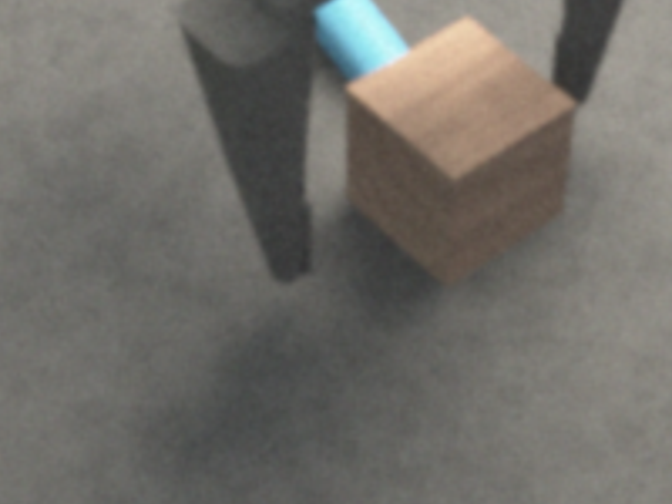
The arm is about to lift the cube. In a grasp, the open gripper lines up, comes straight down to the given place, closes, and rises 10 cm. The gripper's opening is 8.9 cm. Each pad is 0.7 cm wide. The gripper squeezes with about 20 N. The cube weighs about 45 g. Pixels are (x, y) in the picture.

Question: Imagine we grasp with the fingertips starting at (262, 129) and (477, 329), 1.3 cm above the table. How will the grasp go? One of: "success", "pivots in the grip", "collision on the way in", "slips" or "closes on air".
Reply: closes on air
